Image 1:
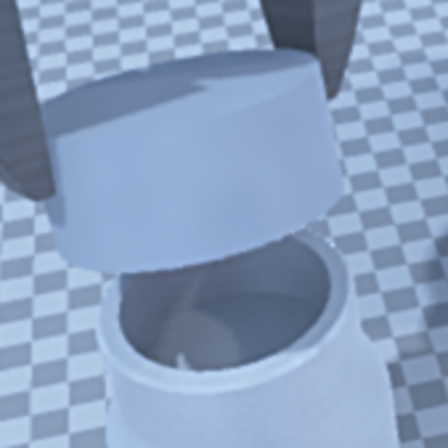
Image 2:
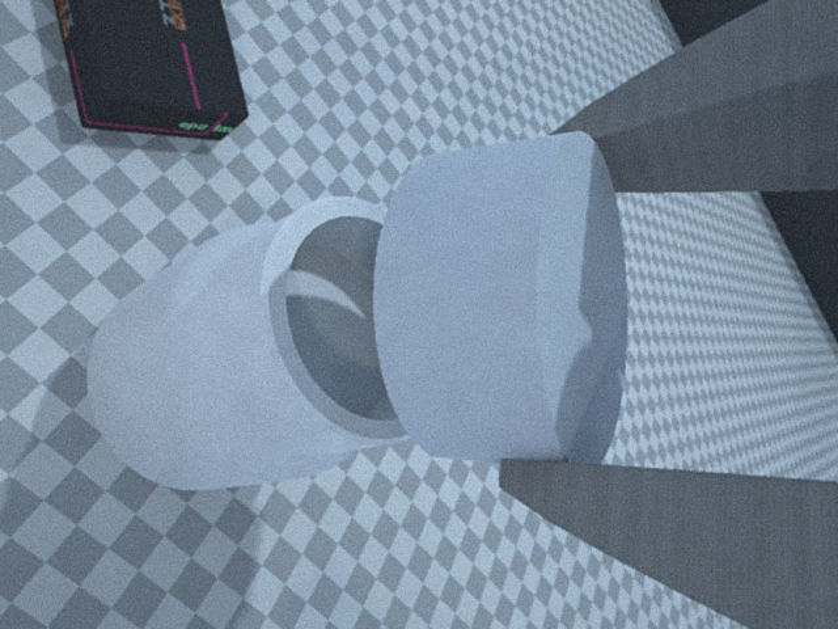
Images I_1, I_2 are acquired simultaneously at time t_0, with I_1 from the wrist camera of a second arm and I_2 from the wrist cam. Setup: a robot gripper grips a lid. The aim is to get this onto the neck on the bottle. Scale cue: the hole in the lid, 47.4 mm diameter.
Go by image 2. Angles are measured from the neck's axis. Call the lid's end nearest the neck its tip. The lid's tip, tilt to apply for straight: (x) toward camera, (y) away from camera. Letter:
y
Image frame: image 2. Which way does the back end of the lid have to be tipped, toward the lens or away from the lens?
Toward the lens
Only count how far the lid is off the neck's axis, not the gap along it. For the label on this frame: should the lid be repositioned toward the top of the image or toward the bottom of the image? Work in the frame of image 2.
Top
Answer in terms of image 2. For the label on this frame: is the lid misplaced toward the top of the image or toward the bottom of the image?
Bottom
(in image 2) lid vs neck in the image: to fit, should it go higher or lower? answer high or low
high
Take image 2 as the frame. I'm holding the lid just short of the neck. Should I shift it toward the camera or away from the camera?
I should shift it toward the camera.
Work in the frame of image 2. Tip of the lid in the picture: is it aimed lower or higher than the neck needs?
higher
